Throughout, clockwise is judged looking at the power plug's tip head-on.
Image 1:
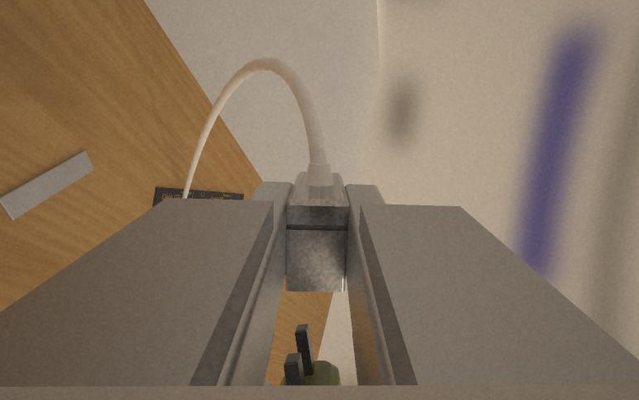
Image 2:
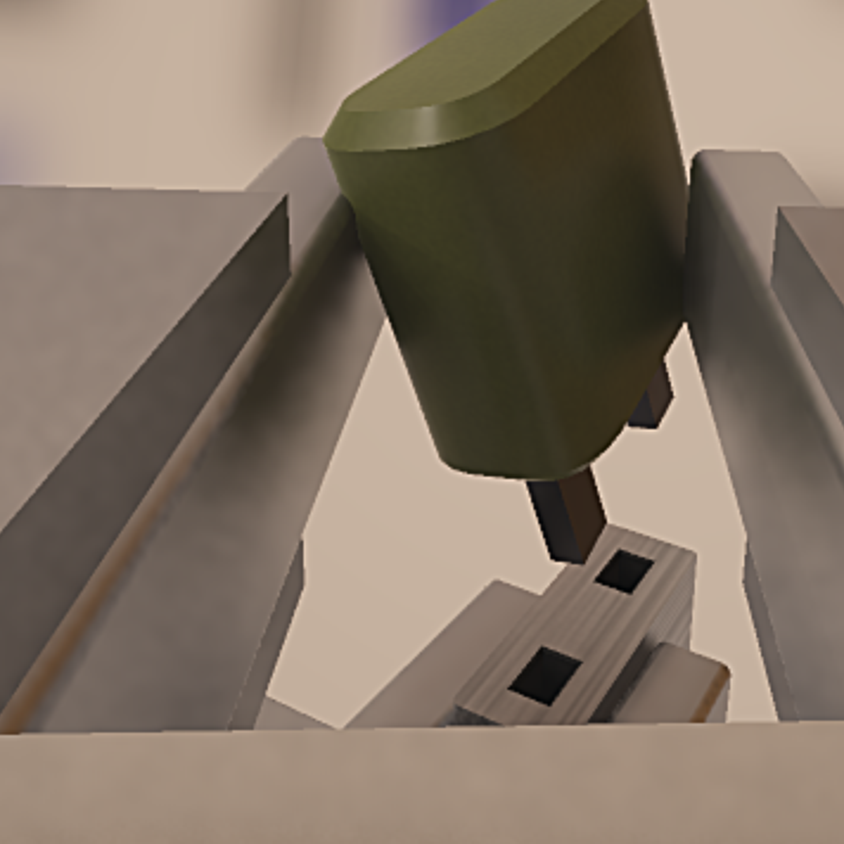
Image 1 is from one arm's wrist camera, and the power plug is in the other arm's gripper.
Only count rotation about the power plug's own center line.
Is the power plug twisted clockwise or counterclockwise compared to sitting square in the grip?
Counterclockwise

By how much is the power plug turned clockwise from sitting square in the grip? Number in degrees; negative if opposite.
-26

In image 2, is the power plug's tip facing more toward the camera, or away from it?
Away
